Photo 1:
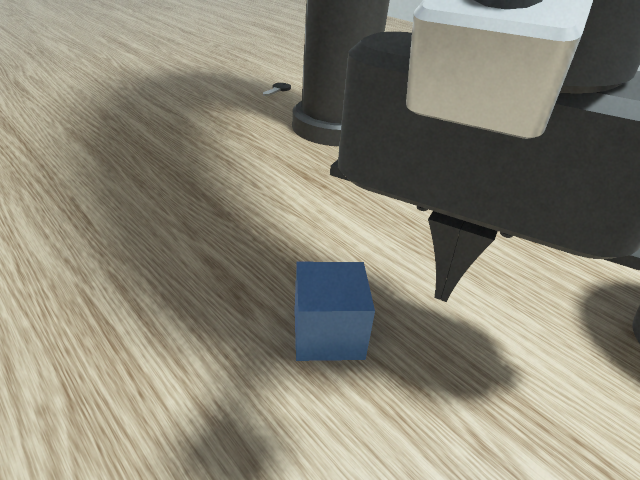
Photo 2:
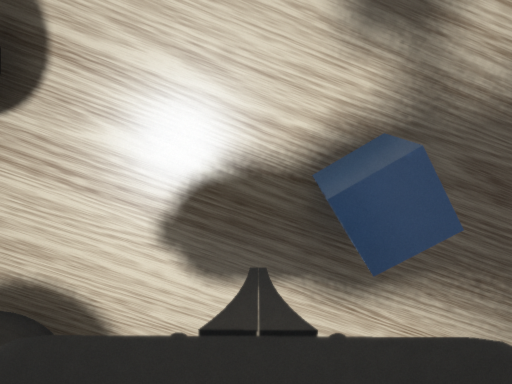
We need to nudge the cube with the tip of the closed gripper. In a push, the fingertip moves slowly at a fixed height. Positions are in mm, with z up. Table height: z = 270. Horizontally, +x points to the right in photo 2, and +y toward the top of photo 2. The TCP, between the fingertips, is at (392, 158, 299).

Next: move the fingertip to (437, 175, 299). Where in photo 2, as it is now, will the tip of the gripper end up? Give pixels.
(378, 240)

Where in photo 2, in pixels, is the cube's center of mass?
(379, 199)

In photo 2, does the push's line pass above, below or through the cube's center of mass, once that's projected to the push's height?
Below it

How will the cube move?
It slides, and turns counterclockwise by about 15° (seen from above).

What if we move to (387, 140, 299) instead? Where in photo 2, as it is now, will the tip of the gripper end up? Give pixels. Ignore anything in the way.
(246, 320)

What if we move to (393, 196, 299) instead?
(261, 188)

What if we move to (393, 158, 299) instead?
(260, 279)

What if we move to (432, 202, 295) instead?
(369, 169)

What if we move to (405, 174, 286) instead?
(290, 229)
